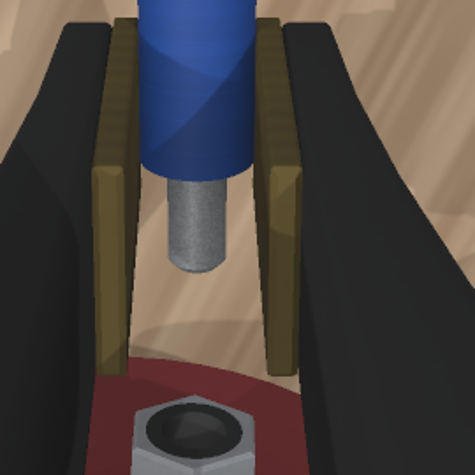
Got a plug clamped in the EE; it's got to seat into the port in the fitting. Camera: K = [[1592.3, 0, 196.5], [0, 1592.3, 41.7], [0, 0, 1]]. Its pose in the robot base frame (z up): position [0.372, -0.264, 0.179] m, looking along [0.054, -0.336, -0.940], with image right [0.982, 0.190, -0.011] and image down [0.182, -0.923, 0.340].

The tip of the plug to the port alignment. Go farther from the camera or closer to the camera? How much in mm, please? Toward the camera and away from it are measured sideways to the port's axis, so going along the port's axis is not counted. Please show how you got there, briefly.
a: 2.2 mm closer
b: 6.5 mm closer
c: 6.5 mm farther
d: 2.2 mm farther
Leading end at (197, 263), port at (194, 430)
Gap along the axis ≈ 14.1 mm
Pushed straight in, it lands at (191, 392)
Its miss has a component of 37.6 px farther from the camera
Scale that way ≈ 5.82 px/mm
Offset = 37.6 / 5.82 = 6.5 mm
Answer: b
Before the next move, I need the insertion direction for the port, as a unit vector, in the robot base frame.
[0.15, -0.99, 0.00]
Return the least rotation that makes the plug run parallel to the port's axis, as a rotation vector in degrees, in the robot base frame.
[0, 0, -2]
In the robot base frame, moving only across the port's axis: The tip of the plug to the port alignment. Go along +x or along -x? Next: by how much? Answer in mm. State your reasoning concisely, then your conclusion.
Move right ≈ 0.4 mm, along [0.99, 0.15, 0.01]
Move farther from the camera ≈ -6.5 mm, along [0.01, 0.00, -1.00]
x: 0.4 × 0.99 + -6.5 × 0.01 = 0.3 mm
Answer: +x, 0.3 mm
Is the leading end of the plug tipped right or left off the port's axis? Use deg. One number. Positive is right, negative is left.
+2
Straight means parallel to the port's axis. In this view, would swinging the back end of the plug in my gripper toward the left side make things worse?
Yes
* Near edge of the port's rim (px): (193, 449)
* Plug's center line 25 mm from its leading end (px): (197, 14)
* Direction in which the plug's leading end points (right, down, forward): [0.00, 0.94, 0.34]
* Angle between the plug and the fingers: 90°
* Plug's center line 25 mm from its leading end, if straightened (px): (207, 14)
